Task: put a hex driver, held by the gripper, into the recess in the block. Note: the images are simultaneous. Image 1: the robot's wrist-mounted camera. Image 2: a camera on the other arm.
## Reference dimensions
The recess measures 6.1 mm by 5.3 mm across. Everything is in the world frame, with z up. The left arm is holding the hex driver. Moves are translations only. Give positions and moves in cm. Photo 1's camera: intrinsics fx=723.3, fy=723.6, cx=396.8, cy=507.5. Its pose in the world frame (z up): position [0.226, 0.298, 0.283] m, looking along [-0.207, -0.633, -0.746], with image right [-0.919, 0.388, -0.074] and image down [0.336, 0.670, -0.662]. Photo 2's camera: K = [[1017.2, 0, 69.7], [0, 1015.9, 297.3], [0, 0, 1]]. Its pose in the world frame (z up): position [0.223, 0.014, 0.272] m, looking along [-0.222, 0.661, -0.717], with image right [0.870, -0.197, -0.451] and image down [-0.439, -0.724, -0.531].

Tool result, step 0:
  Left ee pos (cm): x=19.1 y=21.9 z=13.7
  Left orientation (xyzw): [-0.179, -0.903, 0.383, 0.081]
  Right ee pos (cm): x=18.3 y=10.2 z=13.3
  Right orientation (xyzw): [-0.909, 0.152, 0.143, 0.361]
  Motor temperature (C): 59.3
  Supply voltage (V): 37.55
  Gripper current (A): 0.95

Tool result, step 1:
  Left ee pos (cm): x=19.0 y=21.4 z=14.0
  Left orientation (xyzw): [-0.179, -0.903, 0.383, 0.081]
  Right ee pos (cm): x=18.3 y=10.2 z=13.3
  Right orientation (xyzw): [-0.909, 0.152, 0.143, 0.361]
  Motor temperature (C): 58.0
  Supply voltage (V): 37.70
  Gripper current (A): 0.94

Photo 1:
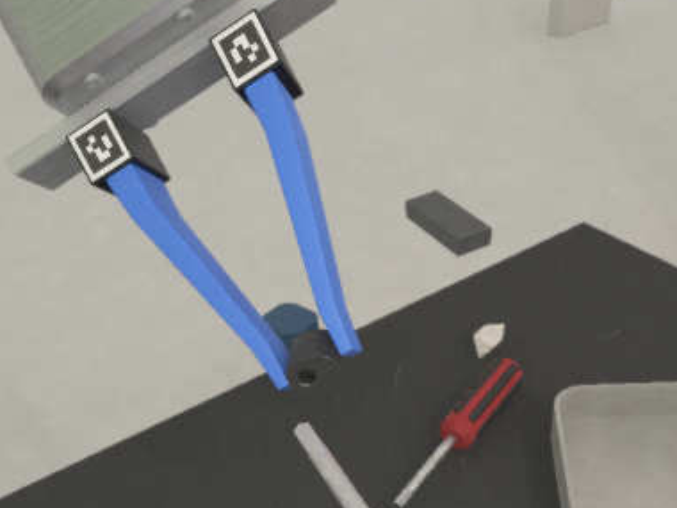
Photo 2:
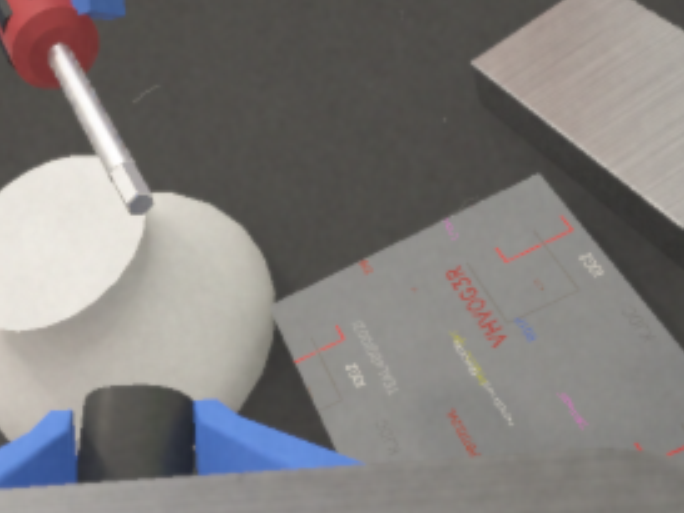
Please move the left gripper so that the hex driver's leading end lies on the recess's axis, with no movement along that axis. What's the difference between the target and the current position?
x=0.2 y=0.0 z=-0.7

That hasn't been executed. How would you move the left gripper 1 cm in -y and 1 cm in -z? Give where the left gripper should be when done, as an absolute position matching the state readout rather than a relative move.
x=19.0 y=20.4 z=13.0
